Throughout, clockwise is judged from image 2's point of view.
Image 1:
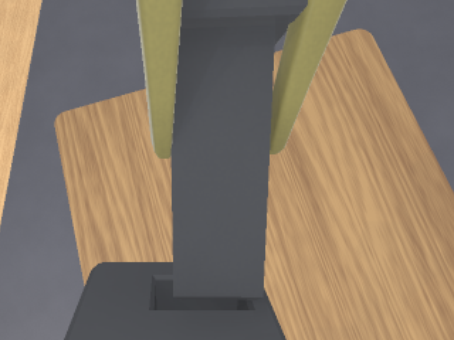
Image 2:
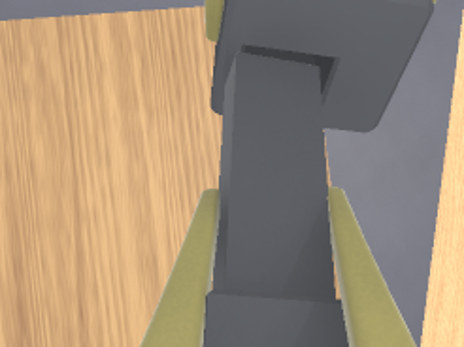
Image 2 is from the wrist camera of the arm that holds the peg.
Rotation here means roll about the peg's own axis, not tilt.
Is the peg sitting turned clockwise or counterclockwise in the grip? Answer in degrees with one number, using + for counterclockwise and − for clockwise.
-15
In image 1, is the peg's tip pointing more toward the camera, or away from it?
away
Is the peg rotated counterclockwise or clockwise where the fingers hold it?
clockwise
